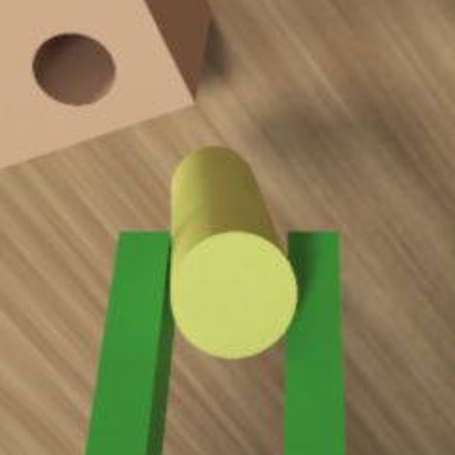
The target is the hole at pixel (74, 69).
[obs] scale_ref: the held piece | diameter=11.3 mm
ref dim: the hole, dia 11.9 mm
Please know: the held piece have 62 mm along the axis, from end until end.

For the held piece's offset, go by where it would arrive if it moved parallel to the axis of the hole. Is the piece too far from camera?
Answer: Yes

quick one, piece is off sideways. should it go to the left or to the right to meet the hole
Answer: to the left

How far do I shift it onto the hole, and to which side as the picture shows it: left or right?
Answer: 22.4 mm to the left

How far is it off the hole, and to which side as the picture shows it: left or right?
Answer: 22.4 mm to the right

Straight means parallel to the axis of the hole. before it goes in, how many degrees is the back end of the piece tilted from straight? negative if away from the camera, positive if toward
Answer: +27°

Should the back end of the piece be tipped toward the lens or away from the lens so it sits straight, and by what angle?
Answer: Away from the lens, 27°
